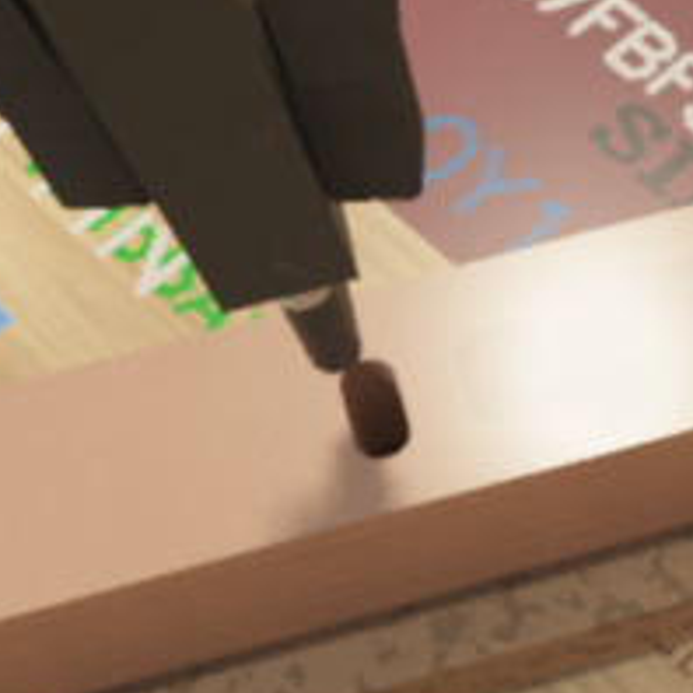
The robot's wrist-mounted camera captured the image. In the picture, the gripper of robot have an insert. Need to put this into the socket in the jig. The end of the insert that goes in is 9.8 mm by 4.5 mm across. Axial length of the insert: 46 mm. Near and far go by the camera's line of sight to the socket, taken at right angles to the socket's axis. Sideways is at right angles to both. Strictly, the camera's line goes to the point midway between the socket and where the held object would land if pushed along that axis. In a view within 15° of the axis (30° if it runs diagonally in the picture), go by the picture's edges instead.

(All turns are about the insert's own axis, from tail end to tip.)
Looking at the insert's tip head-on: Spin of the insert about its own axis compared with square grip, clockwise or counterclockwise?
Clockwise
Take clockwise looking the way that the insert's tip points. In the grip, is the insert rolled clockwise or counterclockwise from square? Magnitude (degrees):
14° counterclockwise
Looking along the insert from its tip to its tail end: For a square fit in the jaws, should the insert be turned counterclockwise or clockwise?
Counterclockwise
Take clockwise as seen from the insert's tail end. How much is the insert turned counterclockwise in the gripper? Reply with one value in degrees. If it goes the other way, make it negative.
14
